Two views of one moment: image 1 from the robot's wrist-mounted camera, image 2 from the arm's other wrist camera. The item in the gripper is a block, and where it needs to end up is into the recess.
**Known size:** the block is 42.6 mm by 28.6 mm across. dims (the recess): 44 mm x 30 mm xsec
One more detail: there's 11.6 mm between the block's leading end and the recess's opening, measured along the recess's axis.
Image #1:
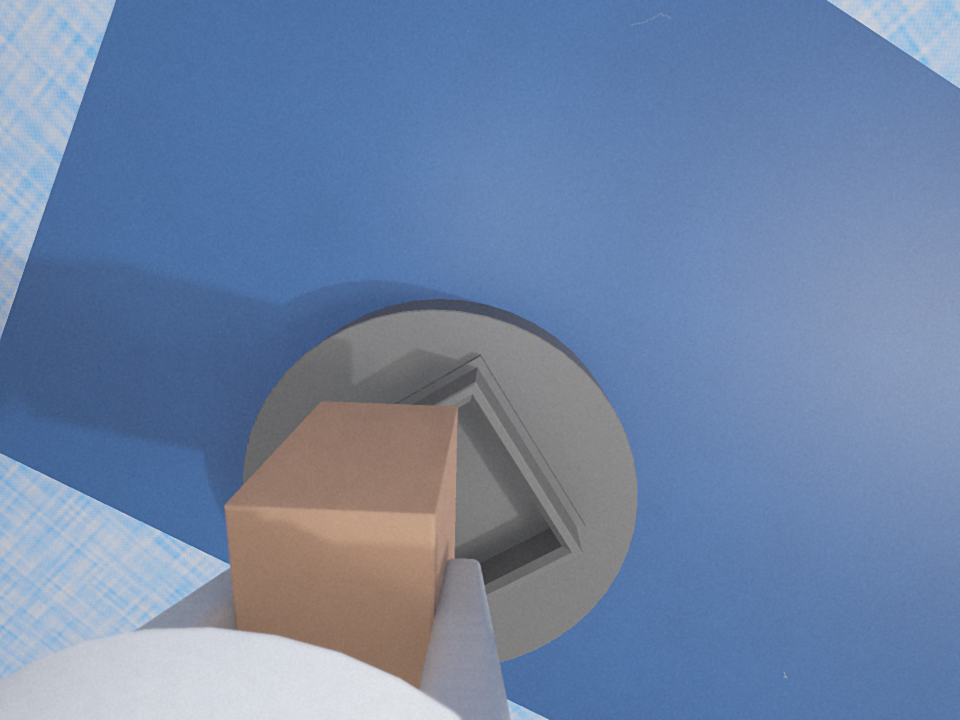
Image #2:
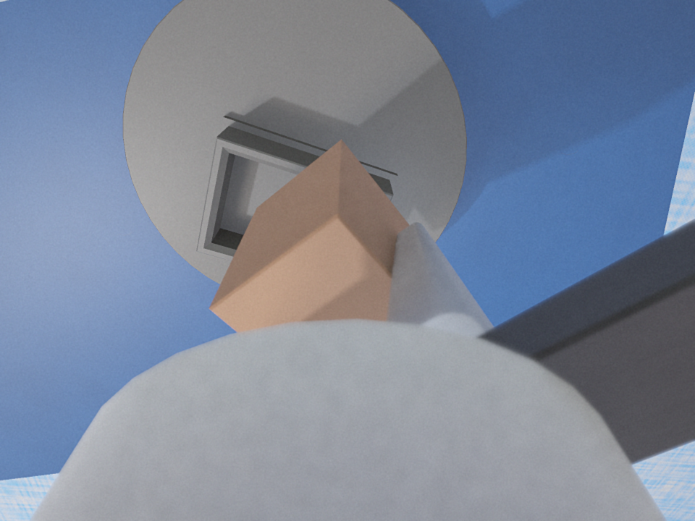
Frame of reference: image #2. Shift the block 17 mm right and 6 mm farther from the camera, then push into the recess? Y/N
No. That move goes the wrong way. Turn the block 33° counterclockwise, as seen from its rear end. Move the block 17 mm left and 6 mm farther from the camera. Then push it straight in.
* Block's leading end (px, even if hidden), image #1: [390, 495]
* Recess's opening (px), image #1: [464, 507]
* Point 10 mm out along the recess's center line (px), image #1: [461, 530]
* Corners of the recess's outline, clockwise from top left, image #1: [362, 463], [469, 403], [562, 550], [458, 602]
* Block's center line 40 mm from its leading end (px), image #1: [342, 622]
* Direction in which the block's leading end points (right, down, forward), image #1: [0.03, -0.25, 0.97]
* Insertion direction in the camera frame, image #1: [0.03, -0.25, 0.97]
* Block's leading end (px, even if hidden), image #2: [349, 233]
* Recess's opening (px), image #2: [290, 224]
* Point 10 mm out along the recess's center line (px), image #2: [286, 240]
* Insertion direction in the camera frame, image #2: [0.00, -0.51, 0.86]
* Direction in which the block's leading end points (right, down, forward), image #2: [0.00, -0.51, 0.86]
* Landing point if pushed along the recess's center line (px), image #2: [349, 215]
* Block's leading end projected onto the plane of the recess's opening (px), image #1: [399, 472]
